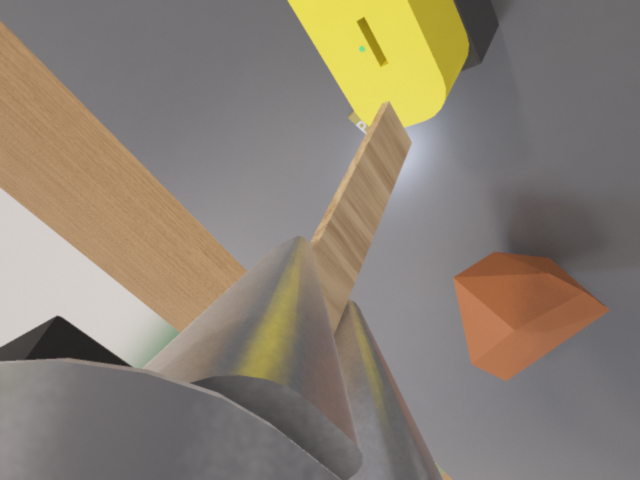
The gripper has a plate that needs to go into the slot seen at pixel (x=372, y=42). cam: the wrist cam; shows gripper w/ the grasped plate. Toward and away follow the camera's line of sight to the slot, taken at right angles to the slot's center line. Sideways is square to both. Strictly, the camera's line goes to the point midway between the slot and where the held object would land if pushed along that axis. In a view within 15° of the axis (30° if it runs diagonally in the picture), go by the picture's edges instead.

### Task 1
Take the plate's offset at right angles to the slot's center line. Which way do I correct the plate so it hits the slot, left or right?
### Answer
left
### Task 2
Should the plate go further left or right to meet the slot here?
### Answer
left
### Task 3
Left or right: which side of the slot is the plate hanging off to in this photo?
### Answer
right
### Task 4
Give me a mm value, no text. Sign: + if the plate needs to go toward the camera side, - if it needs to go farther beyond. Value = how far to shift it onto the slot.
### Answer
2.1
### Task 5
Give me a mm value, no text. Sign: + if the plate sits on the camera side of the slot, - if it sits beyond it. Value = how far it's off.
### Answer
-2.1
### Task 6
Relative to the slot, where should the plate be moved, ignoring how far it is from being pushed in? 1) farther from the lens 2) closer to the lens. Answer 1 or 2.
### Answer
2
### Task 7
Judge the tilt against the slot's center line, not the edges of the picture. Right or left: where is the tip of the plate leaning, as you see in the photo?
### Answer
left
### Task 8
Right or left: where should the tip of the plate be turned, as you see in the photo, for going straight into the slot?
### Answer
right
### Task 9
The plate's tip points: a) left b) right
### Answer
a
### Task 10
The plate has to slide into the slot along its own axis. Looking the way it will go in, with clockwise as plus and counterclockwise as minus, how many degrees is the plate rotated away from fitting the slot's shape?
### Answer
+2°
